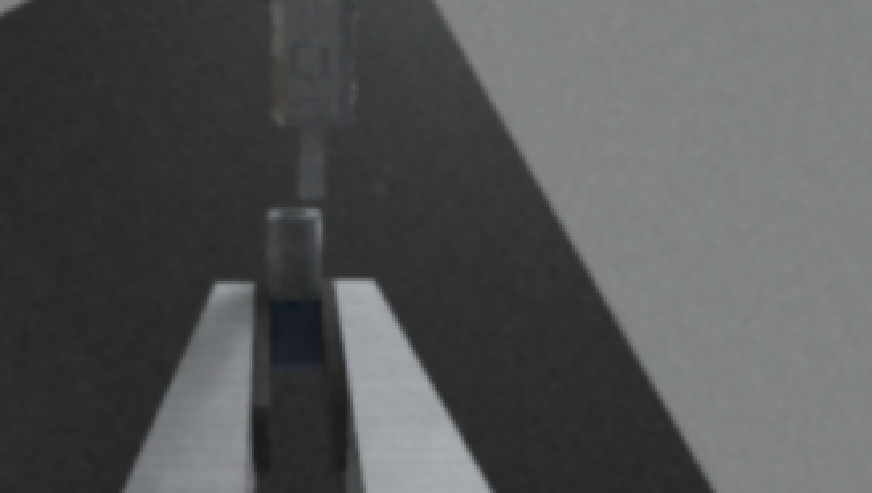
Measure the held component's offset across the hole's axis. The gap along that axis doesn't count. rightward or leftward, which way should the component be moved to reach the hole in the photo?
leftward

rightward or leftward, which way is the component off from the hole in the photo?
rightward

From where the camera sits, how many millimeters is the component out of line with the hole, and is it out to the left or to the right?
2.7 mm, to the right
